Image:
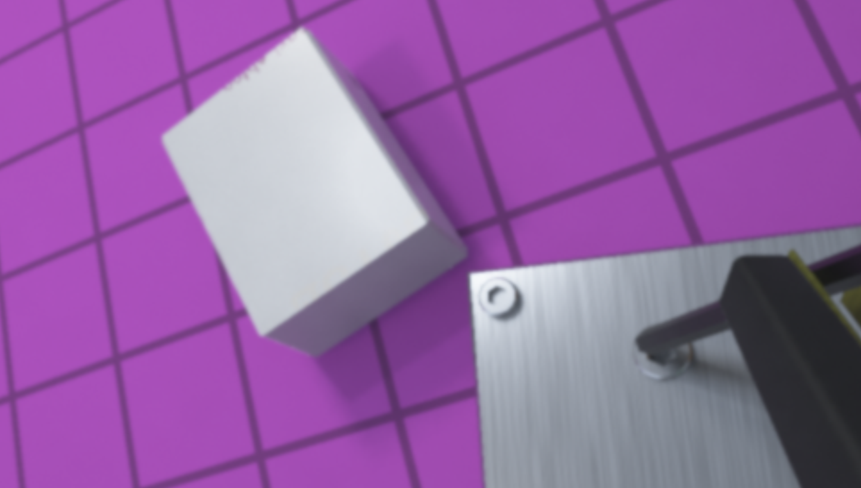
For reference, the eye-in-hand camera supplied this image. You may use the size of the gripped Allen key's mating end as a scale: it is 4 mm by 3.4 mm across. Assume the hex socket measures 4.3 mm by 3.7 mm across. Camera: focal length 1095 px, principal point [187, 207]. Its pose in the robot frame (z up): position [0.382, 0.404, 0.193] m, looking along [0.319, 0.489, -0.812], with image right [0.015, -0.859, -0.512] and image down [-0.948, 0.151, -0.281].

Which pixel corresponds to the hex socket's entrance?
[661, 350]
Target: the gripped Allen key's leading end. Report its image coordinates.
[647, 342]
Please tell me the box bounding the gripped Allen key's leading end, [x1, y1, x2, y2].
[634, 330, 659, 355]
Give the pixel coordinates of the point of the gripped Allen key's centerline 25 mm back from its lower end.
[726, 314]
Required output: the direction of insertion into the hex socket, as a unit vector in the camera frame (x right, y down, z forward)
[0.51, 0.28, 0.81]
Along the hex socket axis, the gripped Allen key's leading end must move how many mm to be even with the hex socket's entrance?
Can't tell exactly from nearly end-on: roughly 0 to 14 mm. A side view would settle it.
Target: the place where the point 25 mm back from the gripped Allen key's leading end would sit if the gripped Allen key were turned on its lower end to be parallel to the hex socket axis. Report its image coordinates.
[614, 308]
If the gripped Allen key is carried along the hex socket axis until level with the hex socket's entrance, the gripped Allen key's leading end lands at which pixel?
[651, 347]
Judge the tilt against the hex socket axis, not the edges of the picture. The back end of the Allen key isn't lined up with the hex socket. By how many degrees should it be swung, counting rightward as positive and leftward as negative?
-31°
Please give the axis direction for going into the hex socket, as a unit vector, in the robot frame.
[0.00, 0.00, -1.00]
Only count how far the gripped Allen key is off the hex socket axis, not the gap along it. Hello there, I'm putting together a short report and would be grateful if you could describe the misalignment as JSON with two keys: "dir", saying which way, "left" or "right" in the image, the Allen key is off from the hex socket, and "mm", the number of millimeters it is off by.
{"dir": "left", "mm": 1}
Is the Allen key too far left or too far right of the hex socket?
left
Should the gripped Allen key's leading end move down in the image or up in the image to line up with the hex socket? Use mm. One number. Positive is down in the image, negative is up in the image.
+1
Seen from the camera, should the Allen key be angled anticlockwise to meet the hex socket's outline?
No
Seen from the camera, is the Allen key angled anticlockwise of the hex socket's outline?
Yes
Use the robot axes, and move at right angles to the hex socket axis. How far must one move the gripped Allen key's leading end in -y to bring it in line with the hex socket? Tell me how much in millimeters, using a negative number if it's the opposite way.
+1
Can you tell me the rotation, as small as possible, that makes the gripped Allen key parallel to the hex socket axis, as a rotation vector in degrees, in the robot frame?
[-31, 3, 0]
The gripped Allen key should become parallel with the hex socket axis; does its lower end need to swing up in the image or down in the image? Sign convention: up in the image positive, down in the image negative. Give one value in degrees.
-4
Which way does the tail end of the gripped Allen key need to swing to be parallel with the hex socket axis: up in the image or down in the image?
up
